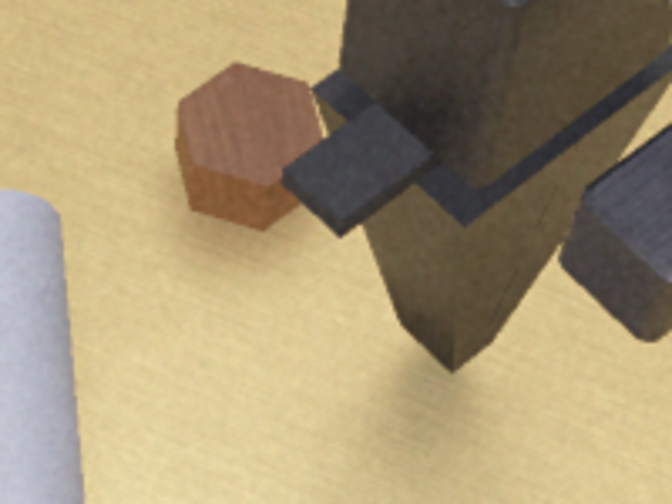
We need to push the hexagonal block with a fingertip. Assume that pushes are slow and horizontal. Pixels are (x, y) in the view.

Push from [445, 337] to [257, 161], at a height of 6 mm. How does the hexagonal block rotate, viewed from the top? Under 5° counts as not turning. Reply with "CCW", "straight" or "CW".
straight
